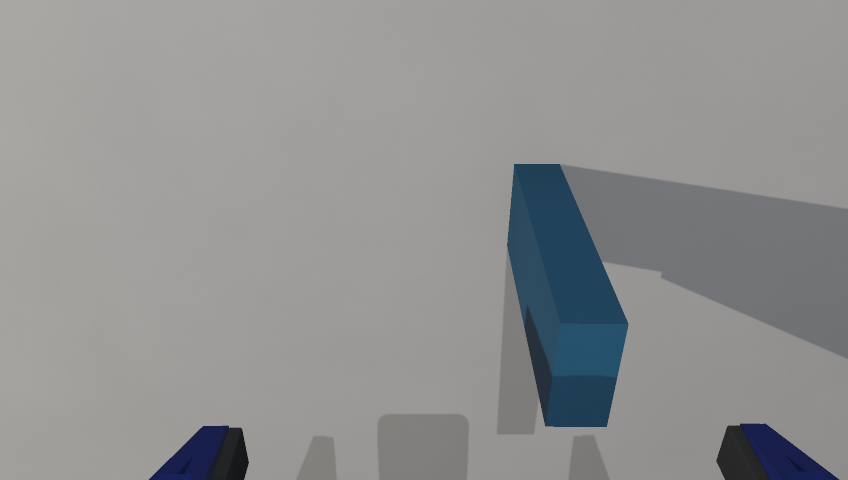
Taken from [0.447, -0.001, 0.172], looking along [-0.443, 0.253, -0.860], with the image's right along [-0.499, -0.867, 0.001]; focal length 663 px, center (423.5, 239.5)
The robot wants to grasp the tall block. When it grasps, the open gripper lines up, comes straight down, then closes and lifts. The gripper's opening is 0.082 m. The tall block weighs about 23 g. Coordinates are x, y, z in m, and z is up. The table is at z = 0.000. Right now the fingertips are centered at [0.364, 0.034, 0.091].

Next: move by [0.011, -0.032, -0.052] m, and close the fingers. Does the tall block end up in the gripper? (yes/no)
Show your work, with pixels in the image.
Open fingertips: [387, 180] and [757, 178]
Their height above the table: 0.039 m
Way in: clear.
Between the pads: nothing. They close 0.009 m to the side of it.
Answer: no
